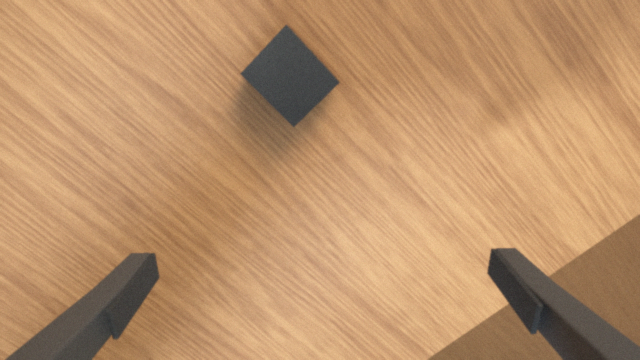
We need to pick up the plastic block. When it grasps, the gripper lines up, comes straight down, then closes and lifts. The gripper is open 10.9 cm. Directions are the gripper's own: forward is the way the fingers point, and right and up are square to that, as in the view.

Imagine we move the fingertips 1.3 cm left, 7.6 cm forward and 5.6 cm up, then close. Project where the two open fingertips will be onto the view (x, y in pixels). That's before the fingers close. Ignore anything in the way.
[176, 71] and [410, 67]

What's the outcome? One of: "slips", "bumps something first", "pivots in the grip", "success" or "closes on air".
success
